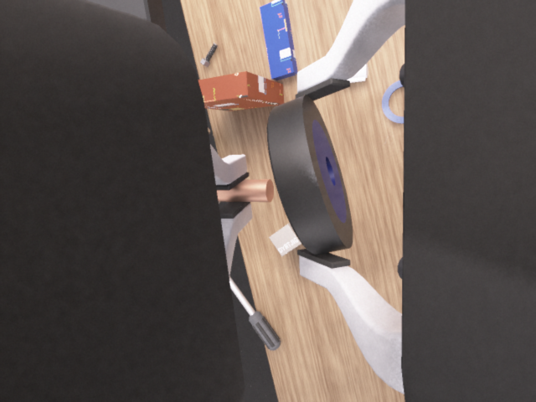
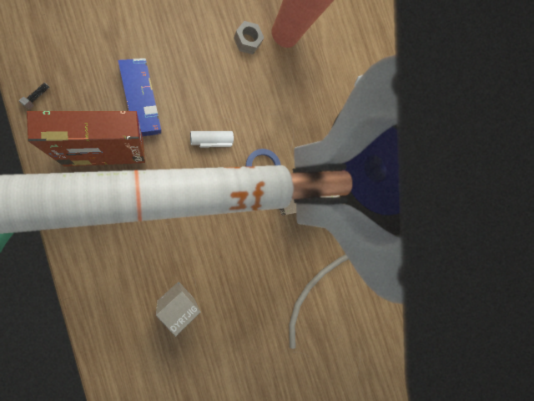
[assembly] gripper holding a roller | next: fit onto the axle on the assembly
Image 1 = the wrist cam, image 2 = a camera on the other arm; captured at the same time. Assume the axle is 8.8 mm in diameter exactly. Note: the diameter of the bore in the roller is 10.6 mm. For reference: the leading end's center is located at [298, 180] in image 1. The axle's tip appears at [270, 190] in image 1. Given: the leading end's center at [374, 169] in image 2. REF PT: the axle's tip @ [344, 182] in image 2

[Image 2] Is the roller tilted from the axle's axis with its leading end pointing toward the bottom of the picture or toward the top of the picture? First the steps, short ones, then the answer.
Leading end at [374, 169]
10 mm back along its center line: [393, 162]
If it were straight, that would be at [395, 168]
The difference has a component of 6.4 px toward the top of the picture
At about 2.59 px/mm, that's 6.4 / 2.59 = 2.5 mm
Its back end leans asin(2.5 / 10) = 14° that way, so its leading end points toward the bottom of the picture
Answer: Down
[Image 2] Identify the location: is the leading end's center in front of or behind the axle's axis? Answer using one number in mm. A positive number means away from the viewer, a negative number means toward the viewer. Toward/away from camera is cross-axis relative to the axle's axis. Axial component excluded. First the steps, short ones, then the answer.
Image 2: leading end at [374, 169], axle at [344, 182]
Image 1: leading end at [298, 180], axle at [270, 190]
Let g be the gap along the axis, d the offset away from image 2's camera, and s the offset downward in image 2
s ≈ -4.5 mm
In image 2 it looks 11.3 mm out along the axis: 0.81 g - 0.59 d - 0.01 s = 11.3
In image 1 it looks 10.3 mm out along the axis: 0.93 g + 0.34 d + 0.11 s = 10.3
Solving: g = 12.4 mm, d = -2.1 mm
Answer: -2.1
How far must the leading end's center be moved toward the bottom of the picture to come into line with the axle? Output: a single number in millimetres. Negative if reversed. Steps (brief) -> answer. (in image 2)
Leading end at [374, 169], axle at [344, 182]
Gap along the axis ≈ 12.4 mm
Pushed straight on, it lands at [347, 170]
Its miss has a component of 12.4 px toward the top of the picture
Scale that way ≈ 2.75 px/mm
Offset = 12.4 / 2.75 = 4.5 mm
Answer: 4.5
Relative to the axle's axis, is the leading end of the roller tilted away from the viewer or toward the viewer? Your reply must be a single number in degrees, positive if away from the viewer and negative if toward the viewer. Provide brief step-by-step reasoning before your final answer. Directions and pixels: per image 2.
Leading end at [374, 169]
10 mm back along its center line: [393, 162]
If it were straight, that would be at [395, 168]
The difference has a component of 1.6 px away from the viewer
At about 1.96 px/mm, that's 1.6 / 1.96 = 0.8 mm
Its back end leans asin(0.8 / 10) = 5° that way, so its leading end points toward the viewer
Answer: -5
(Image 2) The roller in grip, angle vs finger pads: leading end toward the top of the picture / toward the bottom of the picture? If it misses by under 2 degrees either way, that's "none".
Down
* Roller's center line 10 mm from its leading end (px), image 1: [325, 172]
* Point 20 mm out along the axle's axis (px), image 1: [321, 190]
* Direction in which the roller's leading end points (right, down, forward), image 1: [-0.89, 0.25, 0.37]
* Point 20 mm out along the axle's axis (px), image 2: [387, 180]
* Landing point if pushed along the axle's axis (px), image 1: [266, 180]
